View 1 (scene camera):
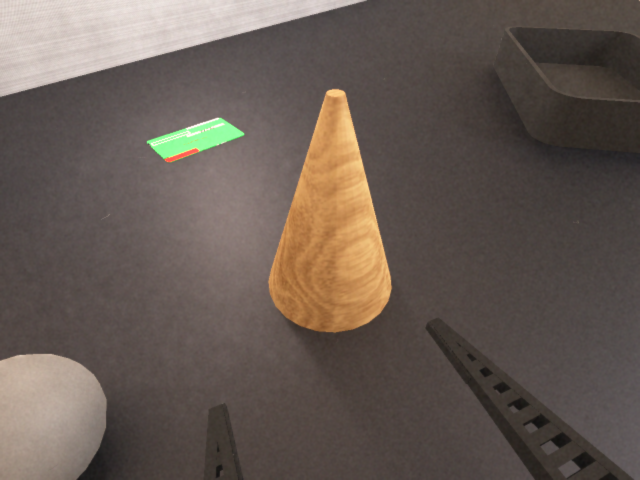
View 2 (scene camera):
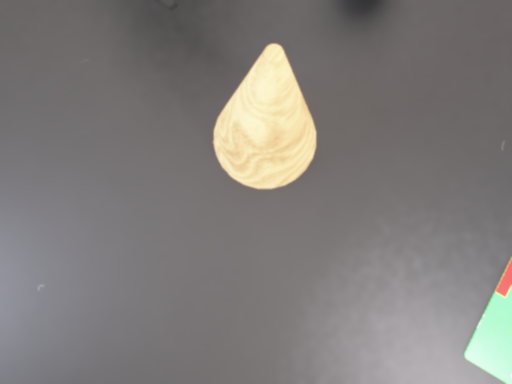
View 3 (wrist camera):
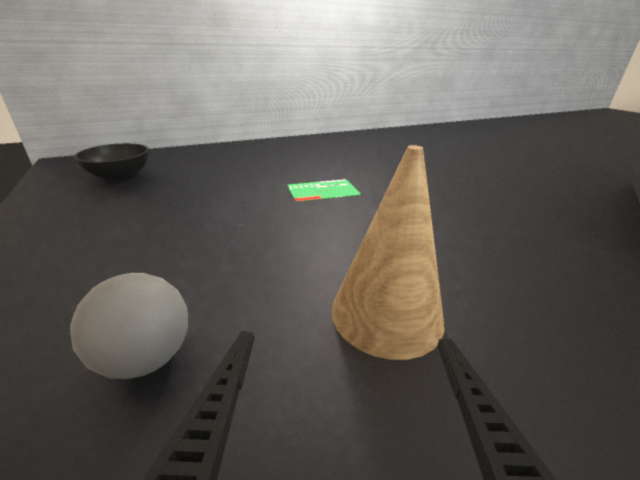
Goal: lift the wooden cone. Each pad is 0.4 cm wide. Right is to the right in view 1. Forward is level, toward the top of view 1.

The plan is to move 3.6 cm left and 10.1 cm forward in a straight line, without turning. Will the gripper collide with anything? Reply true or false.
true
